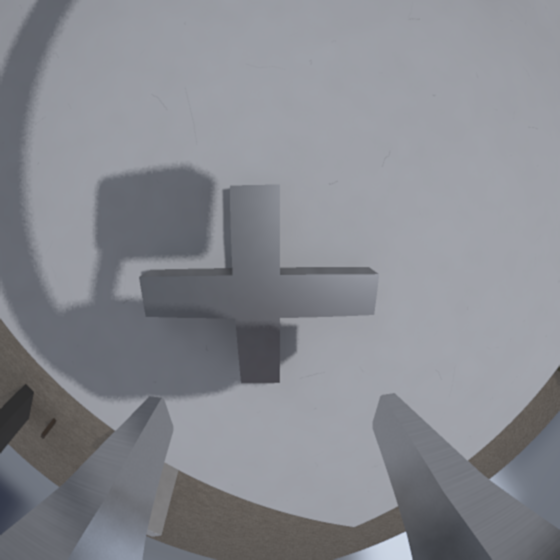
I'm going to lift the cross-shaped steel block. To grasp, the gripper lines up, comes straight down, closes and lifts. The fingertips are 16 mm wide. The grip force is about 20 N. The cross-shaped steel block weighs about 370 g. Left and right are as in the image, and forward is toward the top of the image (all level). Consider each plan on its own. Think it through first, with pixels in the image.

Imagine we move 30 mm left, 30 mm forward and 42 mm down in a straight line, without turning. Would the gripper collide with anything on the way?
Path of the gripper's tip: (272, 418) to (198, 286)
Height above the table: 60 mm to 19 mm
Nothing is in the way.
Answer: No

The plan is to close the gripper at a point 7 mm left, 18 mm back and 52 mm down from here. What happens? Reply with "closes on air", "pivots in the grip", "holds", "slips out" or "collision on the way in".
Open fingertips: (193, 367) and (324, 367)
Their height above the table: 9 mm
Way in: clear.
The fingers overlap it by 4 mm from their tips.
Width at the pads: 19 mm
Once gripped, the pads press on it head-on.
Weight: about 370 g
Center of mass: (257, 292), 41 mm horizontally from the middle of where it's gripped
The pads can hold that.
Answer: holds
